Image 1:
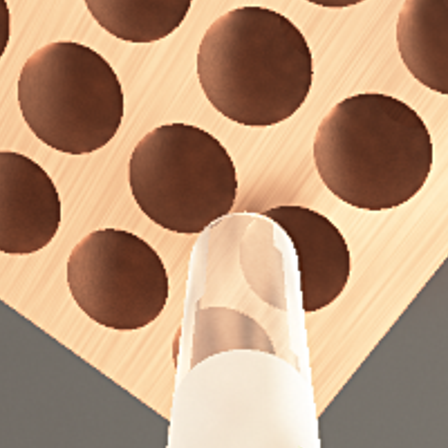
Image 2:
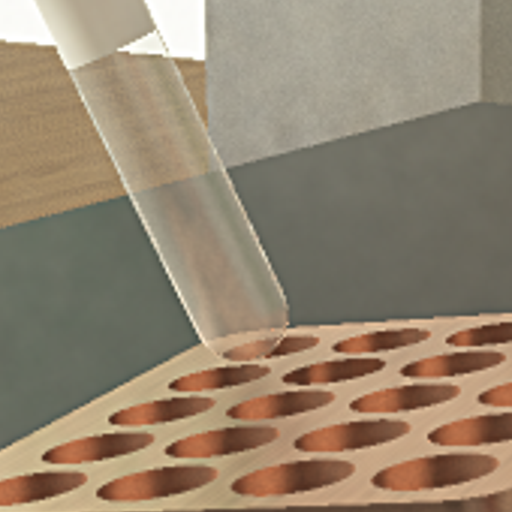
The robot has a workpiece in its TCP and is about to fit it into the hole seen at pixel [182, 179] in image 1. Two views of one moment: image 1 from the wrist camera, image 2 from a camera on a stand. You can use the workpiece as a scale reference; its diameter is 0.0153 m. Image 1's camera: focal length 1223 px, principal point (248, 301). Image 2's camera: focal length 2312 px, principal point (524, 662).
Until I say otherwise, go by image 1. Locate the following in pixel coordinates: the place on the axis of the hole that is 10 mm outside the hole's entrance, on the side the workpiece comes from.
(159, 199)

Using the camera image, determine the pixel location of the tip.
(243, 248)

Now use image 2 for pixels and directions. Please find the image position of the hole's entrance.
(333, 371)

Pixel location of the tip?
(260, 355)

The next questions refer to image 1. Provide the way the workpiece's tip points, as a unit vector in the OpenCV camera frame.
[0.00, -0.38, 0.93]

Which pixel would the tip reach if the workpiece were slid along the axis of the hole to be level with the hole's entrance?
(248, 242)

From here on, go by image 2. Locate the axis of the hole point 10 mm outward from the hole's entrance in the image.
(323, 309)

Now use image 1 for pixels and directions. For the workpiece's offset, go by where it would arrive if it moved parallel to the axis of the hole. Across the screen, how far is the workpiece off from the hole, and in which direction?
10.2 mm to the right

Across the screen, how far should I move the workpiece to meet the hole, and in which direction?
10.2 mm to the left

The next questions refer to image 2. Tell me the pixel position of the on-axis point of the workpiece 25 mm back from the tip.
(192, 214)

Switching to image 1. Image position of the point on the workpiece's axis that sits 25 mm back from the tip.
(243, 313)

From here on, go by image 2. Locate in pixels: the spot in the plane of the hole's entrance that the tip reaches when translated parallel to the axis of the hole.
(263, 372)

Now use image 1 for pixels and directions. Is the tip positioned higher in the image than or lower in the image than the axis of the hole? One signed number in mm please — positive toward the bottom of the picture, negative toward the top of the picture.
8.9

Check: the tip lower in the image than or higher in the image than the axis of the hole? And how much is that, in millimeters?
8.9 mm lower

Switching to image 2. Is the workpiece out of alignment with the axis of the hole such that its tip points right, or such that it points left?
Right
